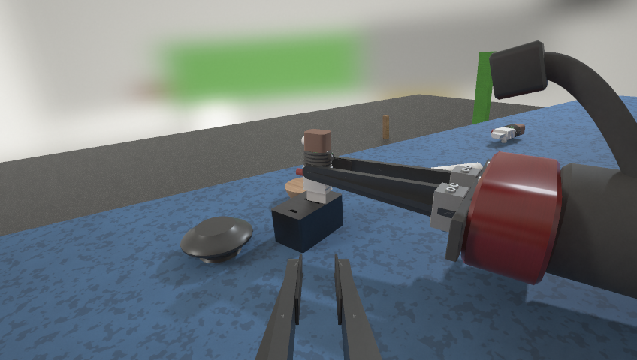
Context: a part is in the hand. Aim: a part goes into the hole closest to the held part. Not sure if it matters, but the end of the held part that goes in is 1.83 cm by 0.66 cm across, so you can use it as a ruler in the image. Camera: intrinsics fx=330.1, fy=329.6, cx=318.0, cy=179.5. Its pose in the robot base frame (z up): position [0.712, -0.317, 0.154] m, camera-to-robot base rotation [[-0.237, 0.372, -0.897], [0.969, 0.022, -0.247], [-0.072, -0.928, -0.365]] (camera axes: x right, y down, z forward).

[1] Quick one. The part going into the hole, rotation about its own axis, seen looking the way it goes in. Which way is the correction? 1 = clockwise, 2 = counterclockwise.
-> 1
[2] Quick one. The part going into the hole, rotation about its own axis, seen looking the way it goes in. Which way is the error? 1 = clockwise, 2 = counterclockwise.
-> 2
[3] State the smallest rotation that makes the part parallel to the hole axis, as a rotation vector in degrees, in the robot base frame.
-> [4, 1, 0]
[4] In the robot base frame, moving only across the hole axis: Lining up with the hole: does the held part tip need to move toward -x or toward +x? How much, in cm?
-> -x, 0.2 cm
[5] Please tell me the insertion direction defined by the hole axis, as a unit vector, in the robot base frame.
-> [0.00, 0.00, -1.00]
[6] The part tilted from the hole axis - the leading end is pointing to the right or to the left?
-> left
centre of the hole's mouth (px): (313, 200)
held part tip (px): (317, 200)
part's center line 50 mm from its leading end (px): (317, 145)
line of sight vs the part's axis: 65°
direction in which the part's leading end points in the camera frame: [0.00, 0.93, 0.36]
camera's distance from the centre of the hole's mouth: 29.3 cm
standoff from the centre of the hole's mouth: 0.1 cm
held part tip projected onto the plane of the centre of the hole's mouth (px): (317, 201)
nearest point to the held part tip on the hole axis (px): (313, 199)
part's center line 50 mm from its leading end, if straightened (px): (313, 145)
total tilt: 4°
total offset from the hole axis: 0.5 cm
